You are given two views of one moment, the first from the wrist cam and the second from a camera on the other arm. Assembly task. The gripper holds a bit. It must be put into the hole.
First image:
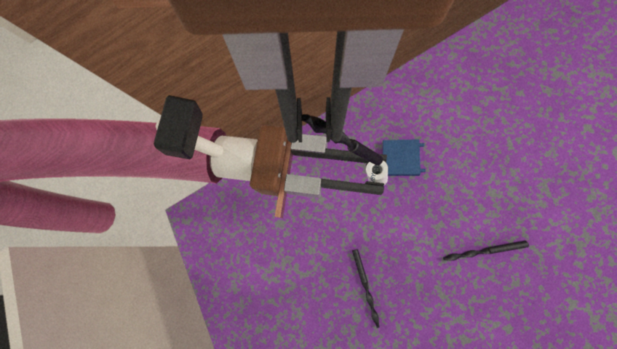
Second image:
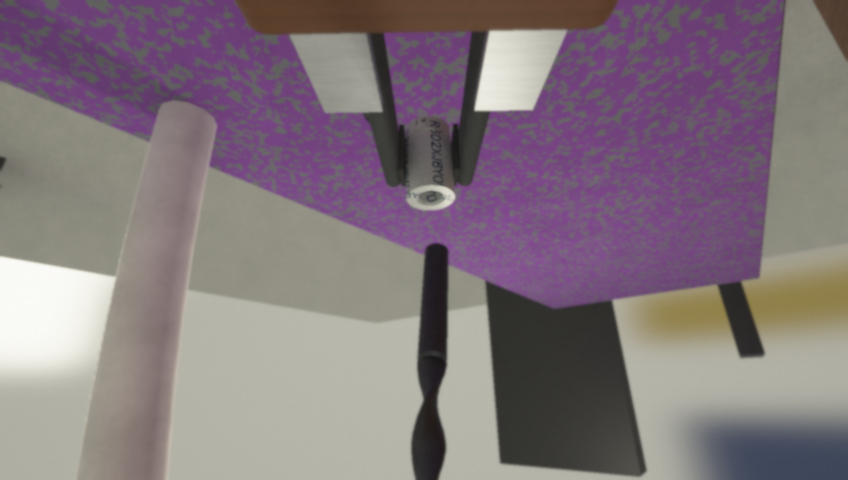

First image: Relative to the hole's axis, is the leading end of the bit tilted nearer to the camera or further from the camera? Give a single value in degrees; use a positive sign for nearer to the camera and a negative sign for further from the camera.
-1

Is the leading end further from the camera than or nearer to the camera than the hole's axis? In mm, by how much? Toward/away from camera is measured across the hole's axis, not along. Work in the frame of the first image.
Further, 1.2 mm

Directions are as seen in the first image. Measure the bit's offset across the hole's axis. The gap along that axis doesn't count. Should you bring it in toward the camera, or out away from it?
In toward the camera

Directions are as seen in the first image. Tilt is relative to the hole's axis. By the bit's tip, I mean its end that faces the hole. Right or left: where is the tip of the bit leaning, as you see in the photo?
right
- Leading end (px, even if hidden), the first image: (378, 160)
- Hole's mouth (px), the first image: (376, 169)
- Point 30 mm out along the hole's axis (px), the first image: (375, 159)
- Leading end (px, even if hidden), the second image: (436, 249)
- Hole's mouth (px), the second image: (430, 198)
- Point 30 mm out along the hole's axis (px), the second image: (433, 262)
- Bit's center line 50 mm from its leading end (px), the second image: (432, 359)
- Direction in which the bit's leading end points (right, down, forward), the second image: [0.05, -0.70, 0.71]
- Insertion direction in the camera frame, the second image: [-0.03, -0.91, 0.42]
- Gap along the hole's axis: 23.8 mm
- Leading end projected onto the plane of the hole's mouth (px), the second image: (434, 200)
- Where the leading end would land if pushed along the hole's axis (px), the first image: (379, 167)

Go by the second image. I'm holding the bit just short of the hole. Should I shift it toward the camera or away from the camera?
I should shift it toward the camera.

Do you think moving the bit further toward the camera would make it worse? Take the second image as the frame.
No
